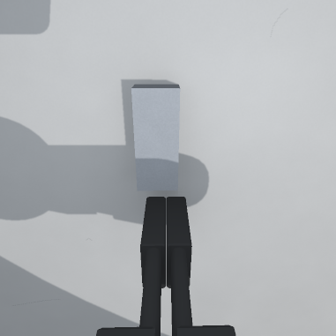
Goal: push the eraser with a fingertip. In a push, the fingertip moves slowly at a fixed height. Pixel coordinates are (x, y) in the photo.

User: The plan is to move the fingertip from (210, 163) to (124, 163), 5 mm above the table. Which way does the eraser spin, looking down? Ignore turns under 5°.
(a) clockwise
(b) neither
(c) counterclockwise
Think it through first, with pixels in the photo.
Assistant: In the photo, it goes mostly left.
The center of mass is at (157, 139).
The push's line passes below the center of mass.
Pushing left, below the center of mass, turns it clockwise.
Answer: a
